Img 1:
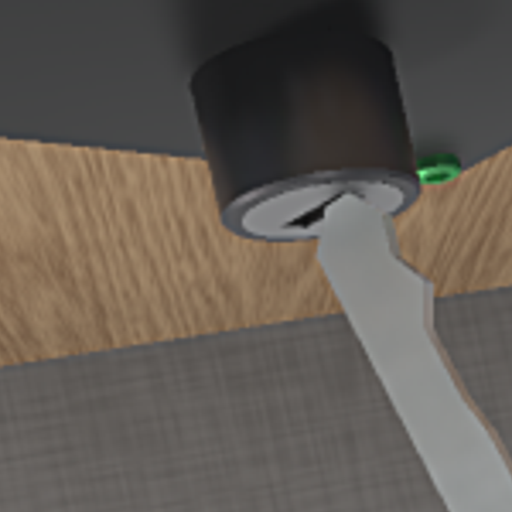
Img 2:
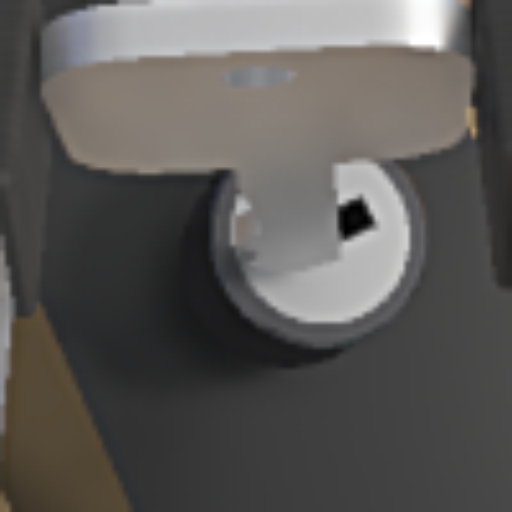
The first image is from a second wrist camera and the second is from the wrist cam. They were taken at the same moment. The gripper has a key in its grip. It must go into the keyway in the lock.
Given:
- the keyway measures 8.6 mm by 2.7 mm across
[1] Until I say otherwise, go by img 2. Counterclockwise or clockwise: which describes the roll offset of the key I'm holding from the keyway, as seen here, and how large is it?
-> Clockwise, 23.2°.
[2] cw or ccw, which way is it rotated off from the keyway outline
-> cw
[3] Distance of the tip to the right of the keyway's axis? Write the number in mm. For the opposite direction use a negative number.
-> -3
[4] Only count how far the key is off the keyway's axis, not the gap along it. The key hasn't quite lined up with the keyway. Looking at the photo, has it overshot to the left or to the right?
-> It has overshot to the left.
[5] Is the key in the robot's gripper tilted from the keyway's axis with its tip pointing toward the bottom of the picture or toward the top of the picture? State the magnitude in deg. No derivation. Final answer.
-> down, 2.3°
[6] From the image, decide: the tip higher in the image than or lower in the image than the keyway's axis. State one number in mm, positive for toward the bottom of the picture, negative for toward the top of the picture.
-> +2
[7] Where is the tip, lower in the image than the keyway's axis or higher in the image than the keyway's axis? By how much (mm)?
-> lower, 2 mm
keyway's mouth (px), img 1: x=323, y=210
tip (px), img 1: x=342, y=201
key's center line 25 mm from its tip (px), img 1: x=478, y=462
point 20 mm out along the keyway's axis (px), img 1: x=374, y=435
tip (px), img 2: x=287, y=257
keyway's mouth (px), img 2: x=321, y=232
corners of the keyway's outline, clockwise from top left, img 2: x=264, y=238, x=362, y=195, x=377, y=226, x=279, y=270
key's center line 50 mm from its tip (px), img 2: x=258, y=62
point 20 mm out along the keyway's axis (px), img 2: x=390, y=179
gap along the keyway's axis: 1 mm
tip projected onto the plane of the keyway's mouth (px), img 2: x=286, y=259
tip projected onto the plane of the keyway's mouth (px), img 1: x=341, y=195
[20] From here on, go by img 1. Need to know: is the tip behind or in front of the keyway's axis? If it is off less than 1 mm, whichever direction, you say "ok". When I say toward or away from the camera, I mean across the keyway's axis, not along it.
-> in front
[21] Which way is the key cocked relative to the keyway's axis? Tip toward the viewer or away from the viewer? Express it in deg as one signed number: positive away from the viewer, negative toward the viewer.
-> +3.6
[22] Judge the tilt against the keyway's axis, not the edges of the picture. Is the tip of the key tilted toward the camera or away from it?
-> away
